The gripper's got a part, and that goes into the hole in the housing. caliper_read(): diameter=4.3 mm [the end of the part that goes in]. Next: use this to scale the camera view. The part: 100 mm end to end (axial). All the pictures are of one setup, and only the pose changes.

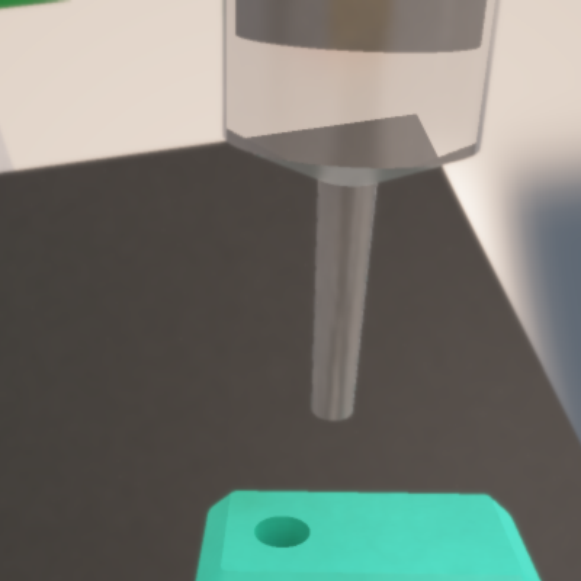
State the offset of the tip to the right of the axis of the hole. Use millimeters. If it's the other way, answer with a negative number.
4.0
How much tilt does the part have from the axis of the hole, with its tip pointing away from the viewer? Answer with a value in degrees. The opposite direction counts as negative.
5
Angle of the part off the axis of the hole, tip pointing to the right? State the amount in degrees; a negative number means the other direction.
-1
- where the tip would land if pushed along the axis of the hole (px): (327, 525)

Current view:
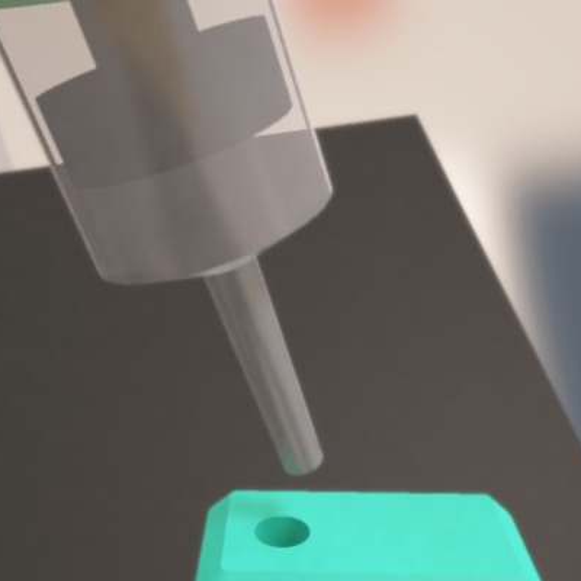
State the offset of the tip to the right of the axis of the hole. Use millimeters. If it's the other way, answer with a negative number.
1.8
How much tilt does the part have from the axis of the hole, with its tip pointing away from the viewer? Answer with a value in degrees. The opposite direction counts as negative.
7
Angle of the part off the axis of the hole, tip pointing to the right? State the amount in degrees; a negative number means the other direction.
18
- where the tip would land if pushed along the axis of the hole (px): (302, 519)

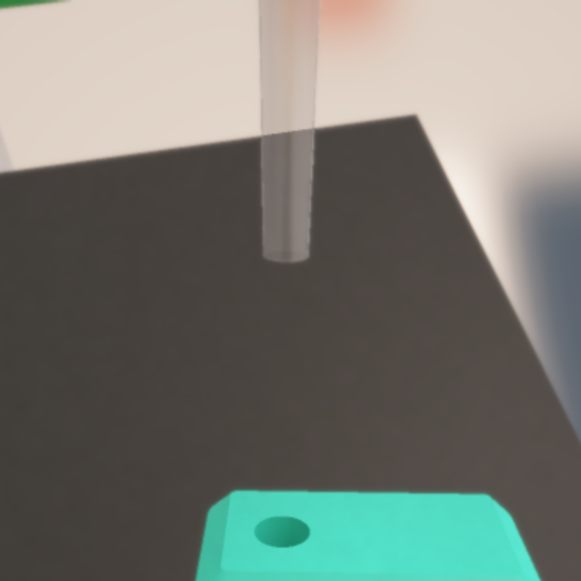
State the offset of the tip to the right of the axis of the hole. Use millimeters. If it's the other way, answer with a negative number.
0.0
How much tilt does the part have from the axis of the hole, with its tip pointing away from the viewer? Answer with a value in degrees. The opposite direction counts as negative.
0
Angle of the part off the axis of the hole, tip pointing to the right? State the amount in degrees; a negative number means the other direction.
0
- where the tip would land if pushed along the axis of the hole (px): (282, 531)

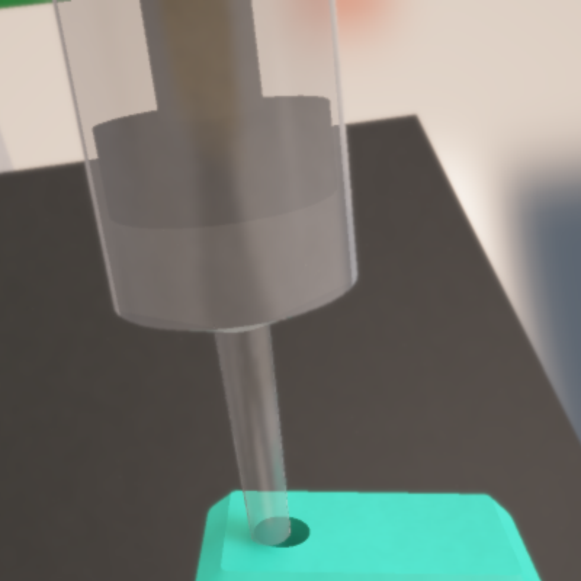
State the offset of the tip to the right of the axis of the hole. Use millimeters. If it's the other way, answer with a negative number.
-1.0
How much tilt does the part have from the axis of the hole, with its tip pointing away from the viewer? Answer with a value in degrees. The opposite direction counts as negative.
2
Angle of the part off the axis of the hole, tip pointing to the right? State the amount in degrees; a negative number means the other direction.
7
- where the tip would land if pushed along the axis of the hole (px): (270, 536)

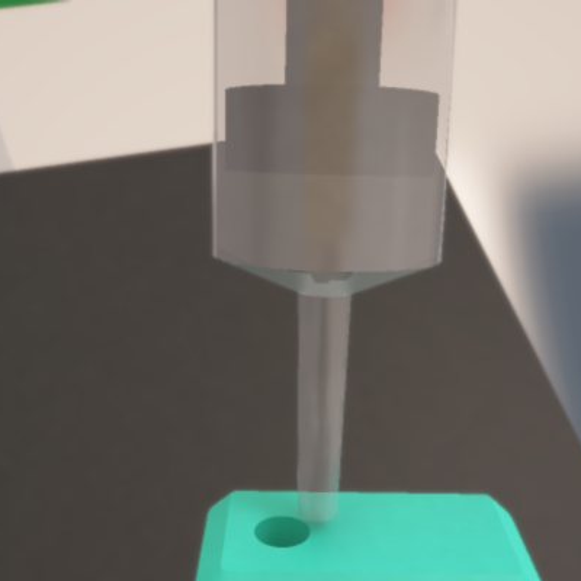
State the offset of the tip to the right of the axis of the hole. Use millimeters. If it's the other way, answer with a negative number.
3.0
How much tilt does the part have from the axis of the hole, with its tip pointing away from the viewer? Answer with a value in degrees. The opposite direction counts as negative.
-7
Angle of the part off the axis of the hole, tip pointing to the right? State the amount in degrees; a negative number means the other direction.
0
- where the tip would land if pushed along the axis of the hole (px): (316, 526)

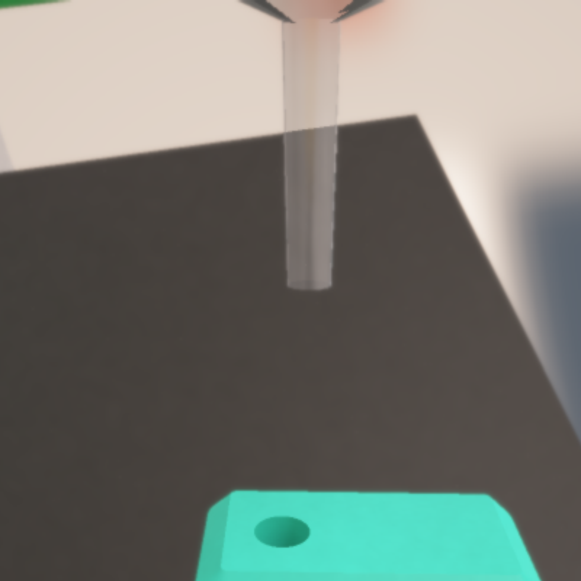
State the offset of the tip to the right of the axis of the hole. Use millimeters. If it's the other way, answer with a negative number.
1.9
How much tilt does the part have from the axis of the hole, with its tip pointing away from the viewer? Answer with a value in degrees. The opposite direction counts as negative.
-4
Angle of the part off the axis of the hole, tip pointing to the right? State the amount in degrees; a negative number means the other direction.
1
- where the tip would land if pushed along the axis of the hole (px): (303, 522)

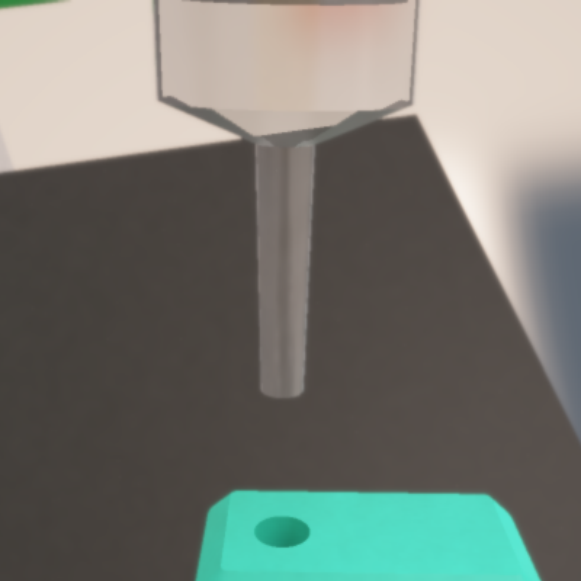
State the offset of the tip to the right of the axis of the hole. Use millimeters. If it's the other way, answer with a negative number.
-0.2
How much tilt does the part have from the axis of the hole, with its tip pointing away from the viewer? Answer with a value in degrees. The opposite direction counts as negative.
0
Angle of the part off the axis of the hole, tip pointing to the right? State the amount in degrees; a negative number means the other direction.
0
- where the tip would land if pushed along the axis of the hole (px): (280, 531)

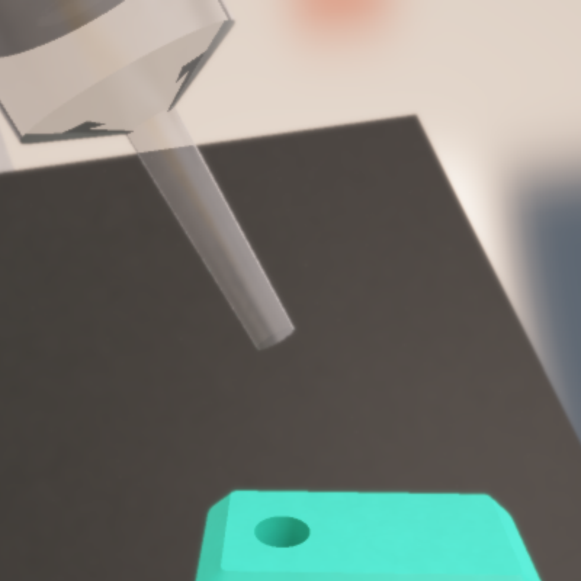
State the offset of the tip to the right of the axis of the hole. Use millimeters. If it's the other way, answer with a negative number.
-0.7
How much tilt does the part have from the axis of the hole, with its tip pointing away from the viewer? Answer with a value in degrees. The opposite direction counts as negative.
-5
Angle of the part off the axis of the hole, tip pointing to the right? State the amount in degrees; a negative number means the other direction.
30
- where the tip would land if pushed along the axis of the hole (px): (273, 520)
